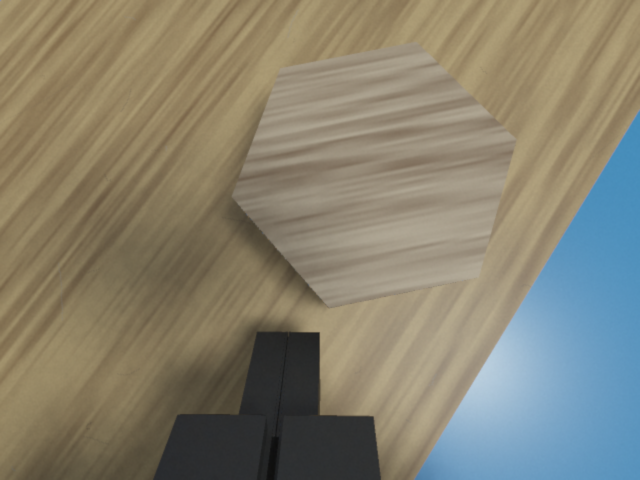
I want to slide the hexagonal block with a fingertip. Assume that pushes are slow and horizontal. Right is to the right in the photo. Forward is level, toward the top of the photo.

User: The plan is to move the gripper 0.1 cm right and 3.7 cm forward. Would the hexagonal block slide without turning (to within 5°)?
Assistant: No

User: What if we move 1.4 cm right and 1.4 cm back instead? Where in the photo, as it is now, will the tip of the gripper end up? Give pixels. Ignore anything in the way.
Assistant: [343, 417]
